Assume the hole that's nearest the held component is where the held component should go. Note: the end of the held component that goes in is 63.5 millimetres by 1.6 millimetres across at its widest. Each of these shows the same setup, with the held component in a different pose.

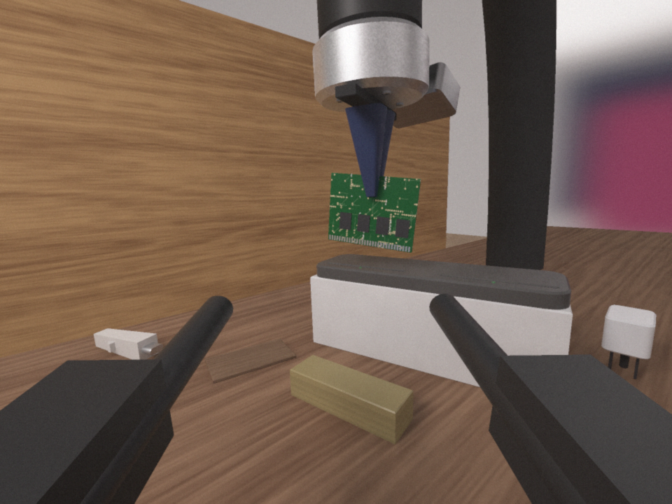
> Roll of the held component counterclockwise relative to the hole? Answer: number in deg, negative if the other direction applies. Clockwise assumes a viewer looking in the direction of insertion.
8
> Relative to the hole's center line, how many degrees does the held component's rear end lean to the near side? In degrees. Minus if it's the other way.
5
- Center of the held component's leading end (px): (367, 245)

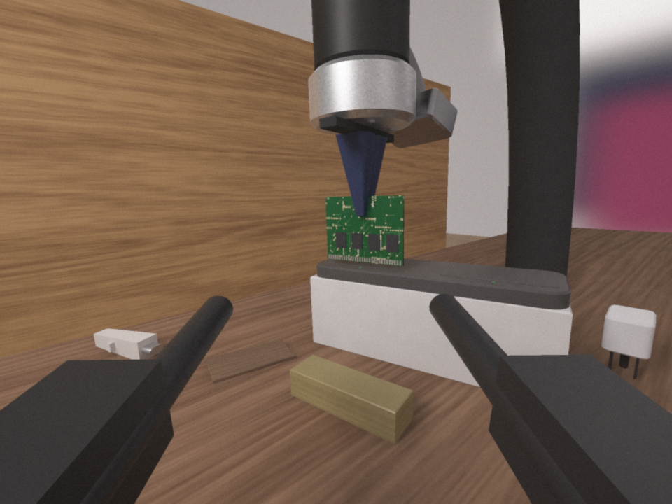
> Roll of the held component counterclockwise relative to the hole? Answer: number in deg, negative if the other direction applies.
0
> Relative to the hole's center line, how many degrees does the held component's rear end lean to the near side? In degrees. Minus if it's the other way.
0
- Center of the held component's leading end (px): (363, 262)

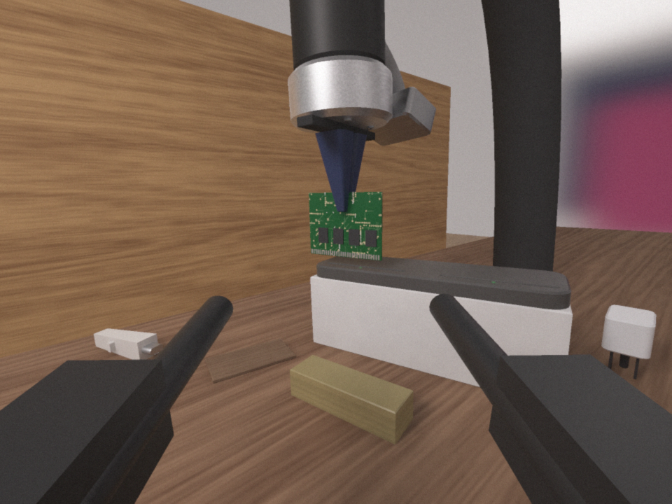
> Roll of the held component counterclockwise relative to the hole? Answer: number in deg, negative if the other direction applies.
0
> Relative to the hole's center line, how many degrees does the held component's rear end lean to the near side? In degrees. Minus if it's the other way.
0
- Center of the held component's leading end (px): (344, 256)

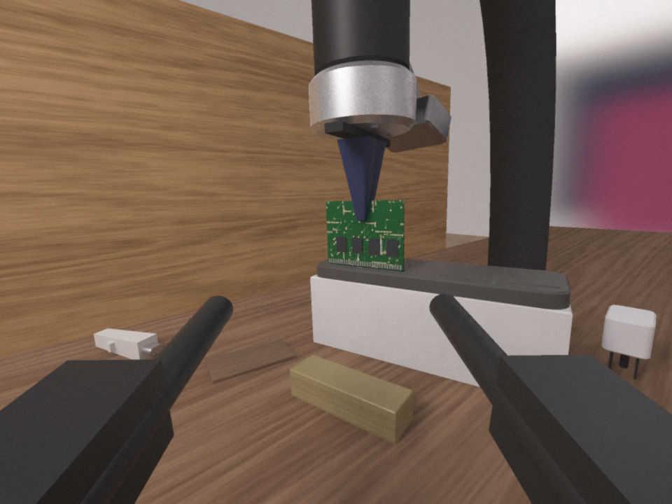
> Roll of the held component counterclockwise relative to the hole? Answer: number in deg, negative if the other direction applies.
0
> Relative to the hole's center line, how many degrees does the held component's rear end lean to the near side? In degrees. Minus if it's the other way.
0
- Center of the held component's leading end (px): (363, 266)

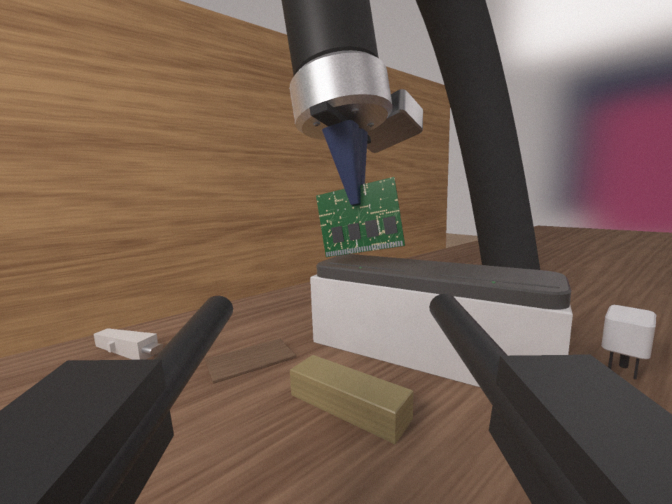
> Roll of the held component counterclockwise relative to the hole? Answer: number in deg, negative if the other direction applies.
8
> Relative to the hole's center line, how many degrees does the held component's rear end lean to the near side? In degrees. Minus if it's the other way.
-9
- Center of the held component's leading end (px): (363, 251)

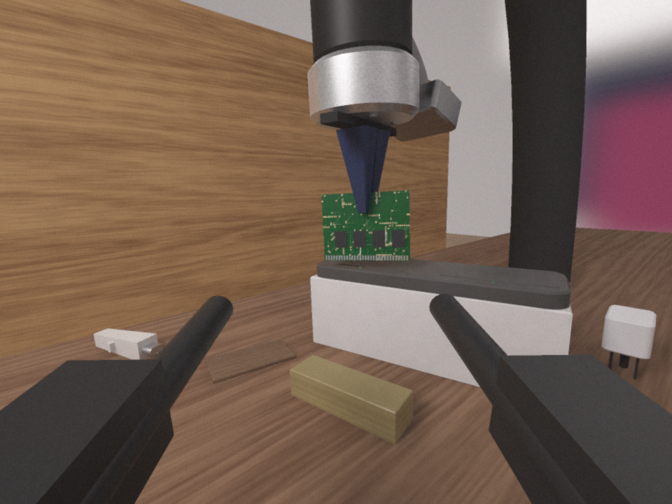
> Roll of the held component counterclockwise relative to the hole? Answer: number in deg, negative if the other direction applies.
18
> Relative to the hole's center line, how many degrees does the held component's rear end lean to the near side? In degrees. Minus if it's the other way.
-1
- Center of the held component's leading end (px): (366, 260)

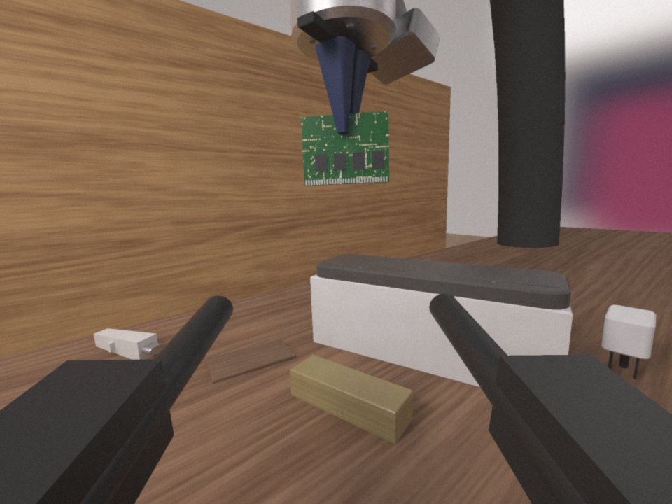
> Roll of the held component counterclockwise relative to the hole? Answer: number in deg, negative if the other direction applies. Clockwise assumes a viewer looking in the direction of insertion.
26
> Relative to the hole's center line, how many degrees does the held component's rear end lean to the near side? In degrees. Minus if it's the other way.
-2
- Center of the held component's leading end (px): (346, 184)

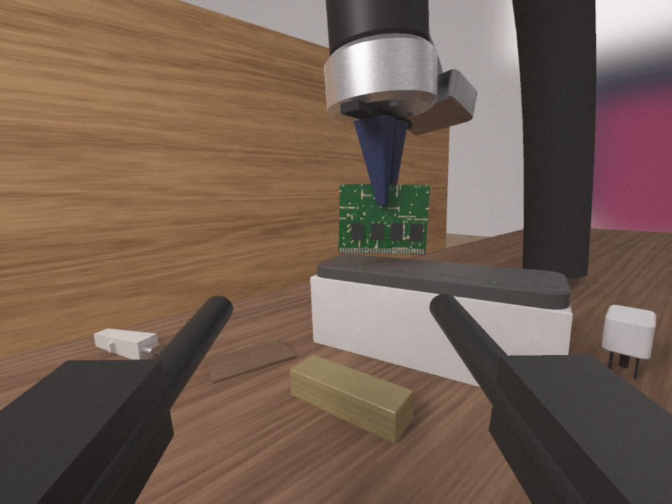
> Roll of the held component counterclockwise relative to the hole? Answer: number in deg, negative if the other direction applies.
32
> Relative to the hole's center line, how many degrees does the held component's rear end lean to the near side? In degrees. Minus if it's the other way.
-1
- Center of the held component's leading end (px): (381, 253)
